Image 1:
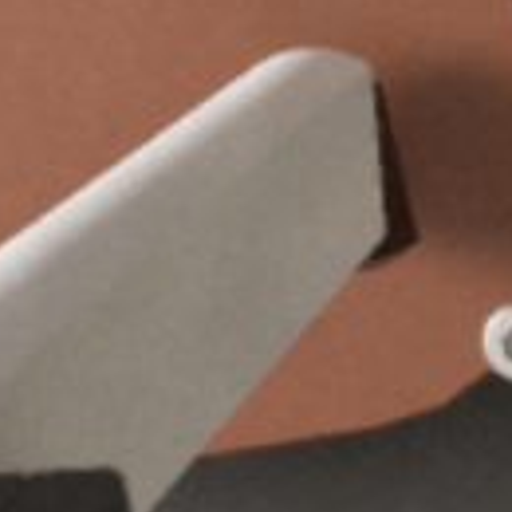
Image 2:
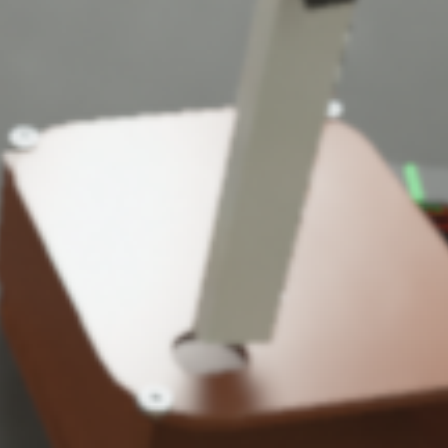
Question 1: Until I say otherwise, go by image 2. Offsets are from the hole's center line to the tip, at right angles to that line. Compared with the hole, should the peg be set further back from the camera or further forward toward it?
Further forward

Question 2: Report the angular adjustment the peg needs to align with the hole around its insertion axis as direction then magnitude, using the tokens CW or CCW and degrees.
CCW 9

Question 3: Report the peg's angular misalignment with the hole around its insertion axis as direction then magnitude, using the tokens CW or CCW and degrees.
CW 9

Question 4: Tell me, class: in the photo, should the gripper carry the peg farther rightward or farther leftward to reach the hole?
It should carry it farther leftward.

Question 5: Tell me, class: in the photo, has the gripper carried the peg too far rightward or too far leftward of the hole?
It has carried it too far rightward.

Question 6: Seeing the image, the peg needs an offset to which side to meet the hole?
The left
